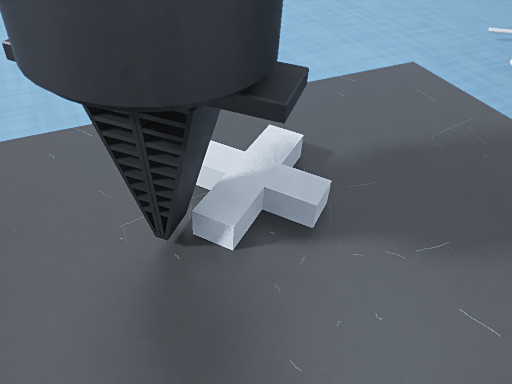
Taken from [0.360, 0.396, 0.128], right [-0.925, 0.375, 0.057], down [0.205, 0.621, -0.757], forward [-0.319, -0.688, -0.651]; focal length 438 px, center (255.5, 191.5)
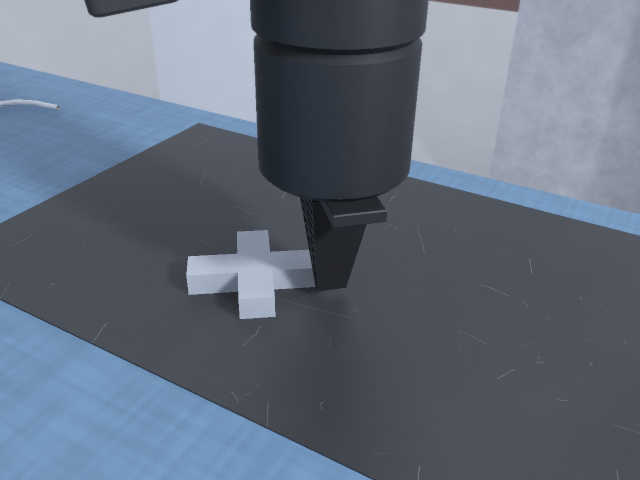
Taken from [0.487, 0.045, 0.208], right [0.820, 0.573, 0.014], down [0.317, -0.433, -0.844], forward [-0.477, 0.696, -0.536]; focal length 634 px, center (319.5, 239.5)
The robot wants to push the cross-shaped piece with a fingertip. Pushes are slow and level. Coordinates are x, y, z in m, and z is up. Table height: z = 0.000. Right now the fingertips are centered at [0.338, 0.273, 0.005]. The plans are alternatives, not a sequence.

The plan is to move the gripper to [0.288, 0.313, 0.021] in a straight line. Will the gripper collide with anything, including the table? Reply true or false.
true

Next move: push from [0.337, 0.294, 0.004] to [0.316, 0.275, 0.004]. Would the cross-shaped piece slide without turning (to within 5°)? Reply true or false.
true

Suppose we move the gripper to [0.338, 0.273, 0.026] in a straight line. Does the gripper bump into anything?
No
